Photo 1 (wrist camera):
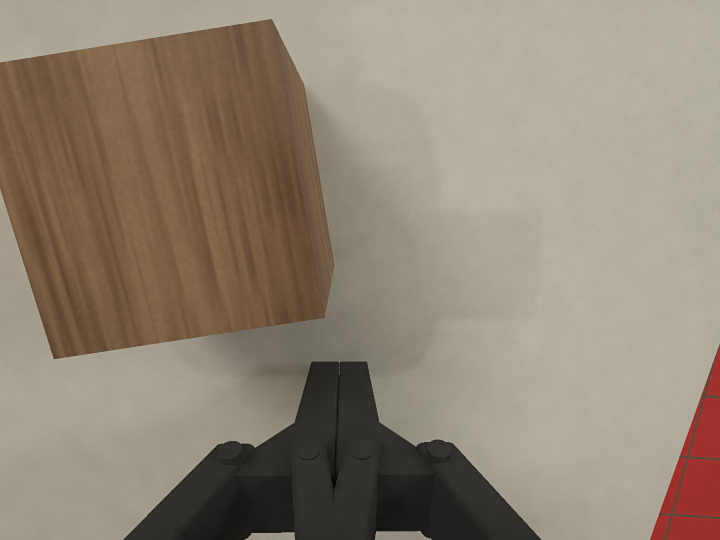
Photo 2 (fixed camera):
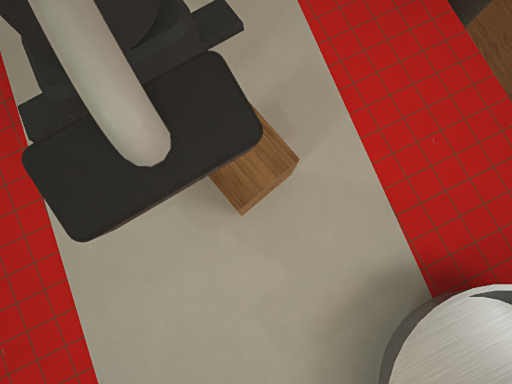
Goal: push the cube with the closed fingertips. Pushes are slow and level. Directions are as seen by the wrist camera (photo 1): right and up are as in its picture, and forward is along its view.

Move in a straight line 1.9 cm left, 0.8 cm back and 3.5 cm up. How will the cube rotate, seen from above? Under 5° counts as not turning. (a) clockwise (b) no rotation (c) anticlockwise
b
